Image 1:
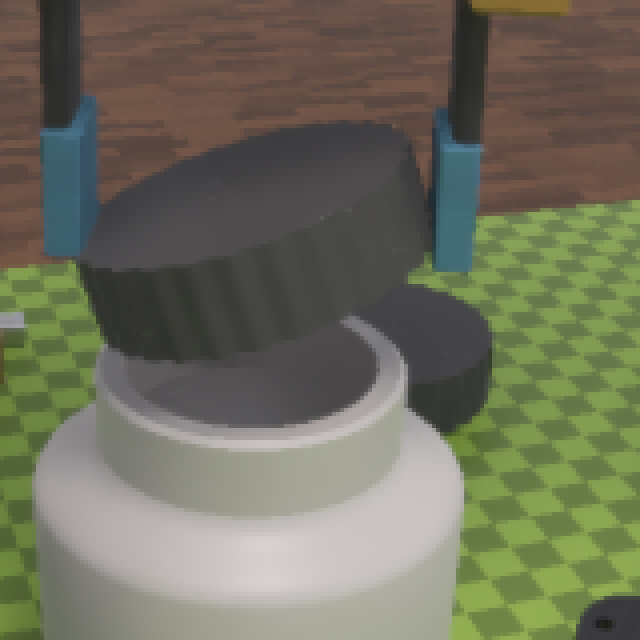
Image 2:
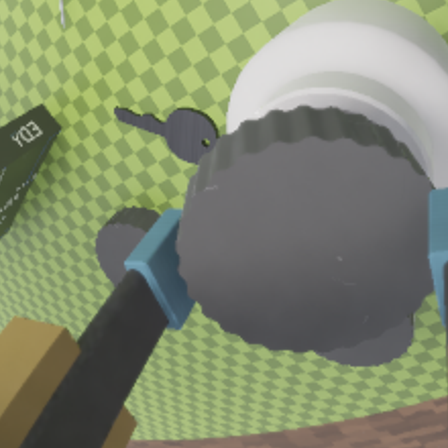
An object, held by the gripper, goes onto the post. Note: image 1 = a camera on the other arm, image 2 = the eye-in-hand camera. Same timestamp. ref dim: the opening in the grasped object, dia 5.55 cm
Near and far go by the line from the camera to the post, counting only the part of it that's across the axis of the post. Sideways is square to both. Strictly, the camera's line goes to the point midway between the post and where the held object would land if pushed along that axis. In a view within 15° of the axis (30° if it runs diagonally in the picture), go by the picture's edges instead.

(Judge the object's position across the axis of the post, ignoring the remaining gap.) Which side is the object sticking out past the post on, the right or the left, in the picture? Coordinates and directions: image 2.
left
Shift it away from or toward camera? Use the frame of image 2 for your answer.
Toward
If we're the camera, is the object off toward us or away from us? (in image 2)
away from us
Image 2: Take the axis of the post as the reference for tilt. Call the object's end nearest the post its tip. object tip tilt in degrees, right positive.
-18
